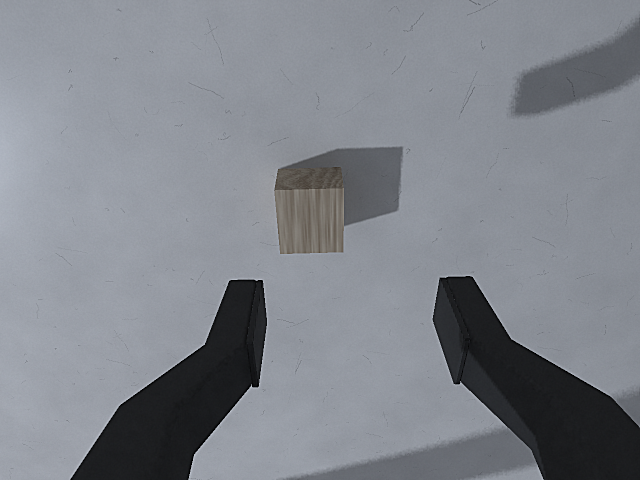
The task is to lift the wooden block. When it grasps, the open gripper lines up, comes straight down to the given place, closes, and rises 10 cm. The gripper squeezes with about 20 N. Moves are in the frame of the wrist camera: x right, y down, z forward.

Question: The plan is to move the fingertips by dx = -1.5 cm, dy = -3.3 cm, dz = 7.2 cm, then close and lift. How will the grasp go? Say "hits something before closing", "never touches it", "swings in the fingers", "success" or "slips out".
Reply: success
